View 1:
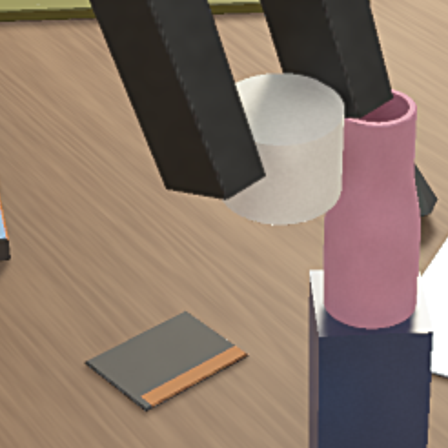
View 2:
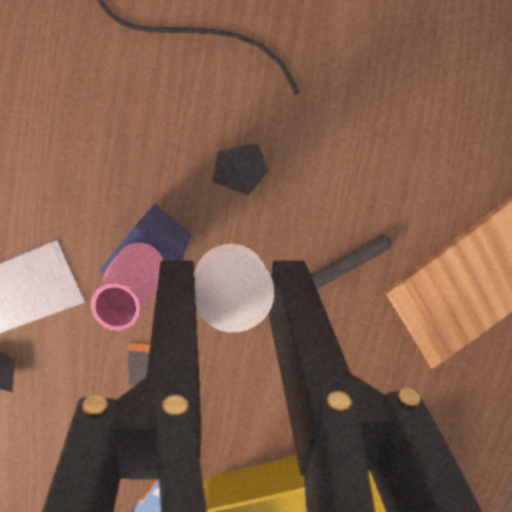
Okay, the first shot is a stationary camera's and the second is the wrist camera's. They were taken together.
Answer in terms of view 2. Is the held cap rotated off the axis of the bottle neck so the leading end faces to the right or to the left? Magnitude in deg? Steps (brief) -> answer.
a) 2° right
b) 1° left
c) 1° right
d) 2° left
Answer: Leading end at [230, 279]
10 mm back along its center line: [232, 287]
If it were straight, that would be at [230, 290]
The difference has a component of 1.1 px to the right
At about 3.59 px/mm, that's 1.1 / 3.59 = 0.3 mm
Its tail end leans asin(0.3 / 10) = 2° that way, so its leading end points to the left
Final answer: d
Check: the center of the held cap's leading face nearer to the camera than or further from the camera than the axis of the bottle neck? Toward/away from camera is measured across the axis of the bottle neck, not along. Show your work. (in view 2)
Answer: View 2: leading end at [230, 279], bottle neck at [115, 307]
View 1: leading end at [279, 187], bottle neck at [376, 106]
Let g be the gap along the axis, d the offset away from view 2's camera, and s the offset to the right in view 2
s ≈ 30.2 mm
In view 2 it looks -24.2 mm out along the axis: 0.4 g + 0.89 d - 0.21 s = -24.2
In view 1 it looks -14.7 mm out along the axis: 0.88 g + 0.42 d - 0.24 s = -14.7
Solving: g = 1.4 mm, d = -20.7 mm
Final answer: Nearer
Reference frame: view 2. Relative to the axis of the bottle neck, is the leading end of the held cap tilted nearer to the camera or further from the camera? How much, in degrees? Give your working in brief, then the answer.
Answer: If it were straight, the held cap would be seen about 17° from end-on
It's seen about 13° from end-on
Its tail end leans 17 - 13 = 4° nearer to the camera, so its leading end points further from the camera
Final answer: 4° further
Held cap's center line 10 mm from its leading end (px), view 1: [280, 141]
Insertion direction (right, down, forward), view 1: [0.00, 0.85, 0.53]
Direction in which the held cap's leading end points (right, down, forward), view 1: [-0.01, 0.79, 0.61]
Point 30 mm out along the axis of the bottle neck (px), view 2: [91, 346]
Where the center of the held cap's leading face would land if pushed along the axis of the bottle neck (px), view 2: [230, 278]
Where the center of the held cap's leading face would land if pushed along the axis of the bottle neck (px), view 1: [279, 193]
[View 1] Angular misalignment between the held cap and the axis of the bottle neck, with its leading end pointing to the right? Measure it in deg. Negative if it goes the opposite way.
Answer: -1
